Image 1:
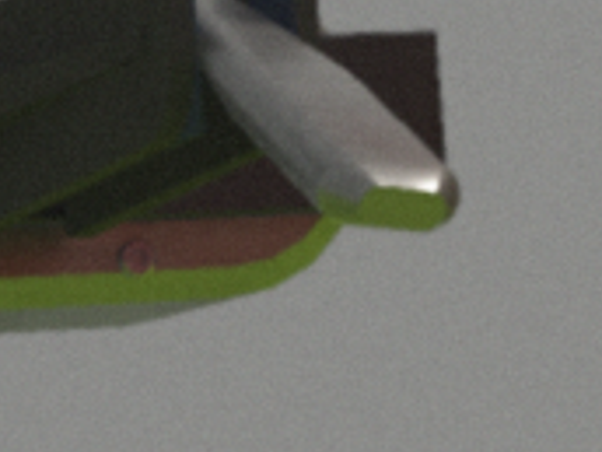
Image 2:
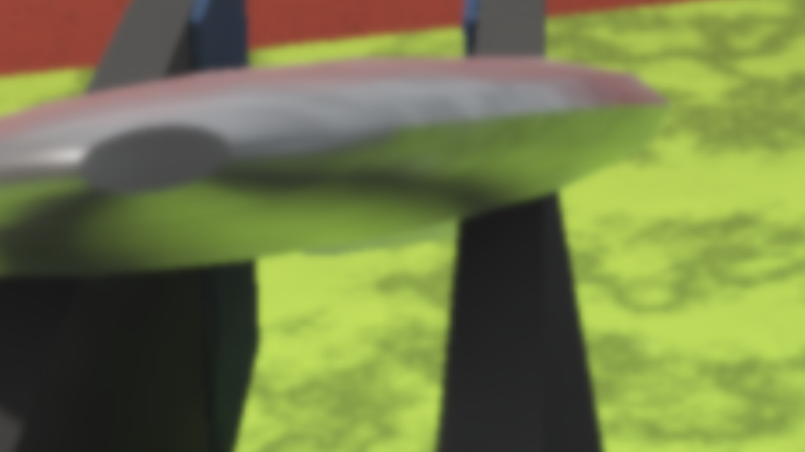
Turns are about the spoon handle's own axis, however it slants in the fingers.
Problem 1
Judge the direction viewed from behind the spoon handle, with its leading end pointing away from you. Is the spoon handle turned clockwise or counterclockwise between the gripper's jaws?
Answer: counterclockwise
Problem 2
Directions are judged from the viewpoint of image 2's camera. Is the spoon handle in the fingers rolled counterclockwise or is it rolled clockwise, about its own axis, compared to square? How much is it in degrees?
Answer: counterclockwise, 8°
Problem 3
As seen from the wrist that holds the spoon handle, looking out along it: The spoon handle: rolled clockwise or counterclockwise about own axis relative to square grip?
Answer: counterclockwise
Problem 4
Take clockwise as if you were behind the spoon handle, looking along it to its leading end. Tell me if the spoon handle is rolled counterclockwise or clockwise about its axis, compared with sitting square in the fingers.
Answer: counterclockwise
